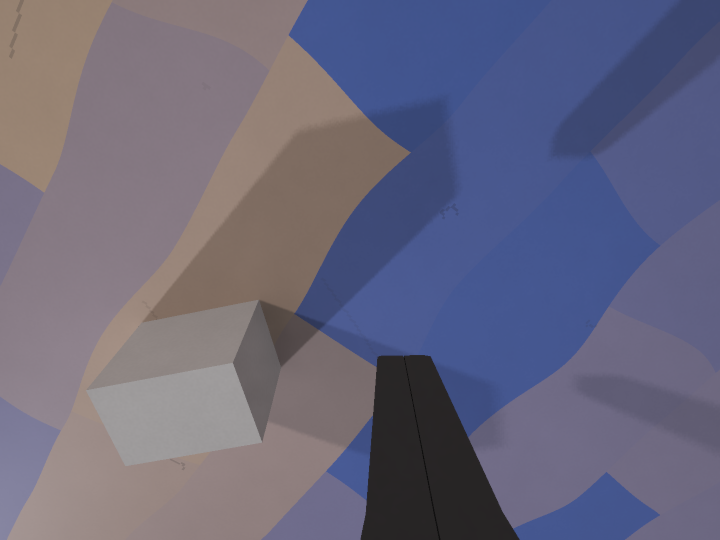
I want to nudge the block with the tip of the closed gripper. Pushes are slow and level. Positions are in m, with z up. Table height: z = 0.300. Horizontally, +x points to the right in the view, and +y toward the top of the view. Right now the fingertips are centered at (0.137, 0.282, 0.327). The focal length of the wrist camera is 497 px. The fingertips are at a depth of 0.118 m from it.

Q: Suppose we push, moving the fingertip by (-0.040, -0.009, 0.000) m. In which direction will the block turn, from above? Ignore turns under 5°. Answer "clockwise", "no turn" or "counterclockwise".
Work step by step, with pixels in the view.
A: The push goes from (403, 363) to (240, 393).
In the view, it goes mostly left.
The center of mass is at (196, 377). Projected to the push's height, it's at (182, 404).
The push's line passes through the center of mass.
Pushing left, through the center of mass, slides it with almost no turn.
Answer: no turn
